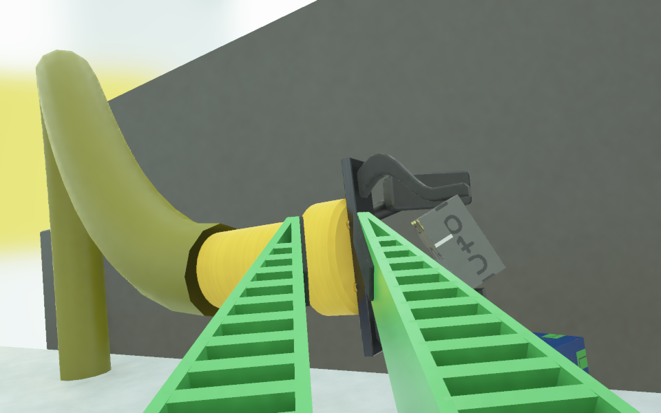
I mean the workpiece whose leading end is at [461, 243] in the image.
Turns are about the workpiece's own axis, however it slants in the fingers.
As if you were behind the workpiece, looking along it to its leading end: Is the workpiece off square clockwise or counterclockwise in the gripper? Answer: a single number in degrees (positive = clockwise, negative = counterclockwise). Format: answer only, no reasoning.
+26
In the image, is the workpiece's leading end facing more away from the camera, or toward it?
toward
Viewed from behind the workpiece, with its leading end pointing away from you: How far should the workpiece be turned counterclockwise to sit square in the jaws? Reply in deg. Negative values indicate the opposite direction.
+26
